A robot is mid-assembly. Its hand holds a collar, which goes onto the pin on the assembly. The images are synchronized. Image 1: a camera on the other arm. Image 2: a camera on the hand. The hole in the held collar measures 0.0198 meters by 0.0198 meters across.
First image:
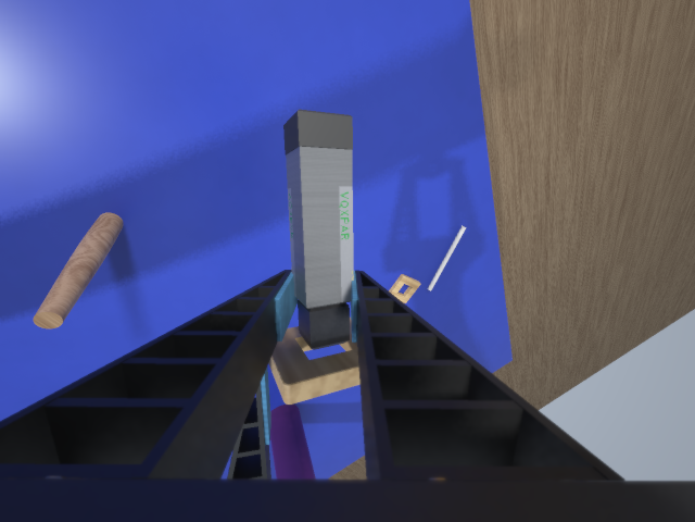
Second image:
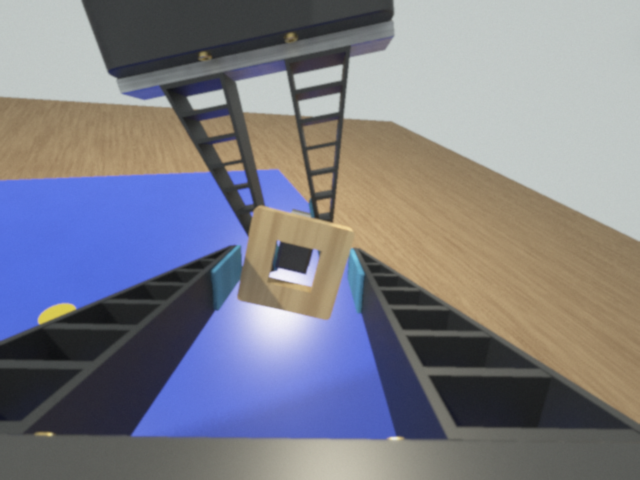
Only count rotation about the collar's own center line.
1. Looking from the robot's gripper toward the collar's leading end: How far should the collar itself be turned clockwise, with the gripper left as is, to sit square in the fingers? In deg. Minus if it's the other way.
-13
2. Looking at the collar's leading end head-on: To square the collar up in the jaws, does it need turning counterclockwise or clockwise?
Clockwise
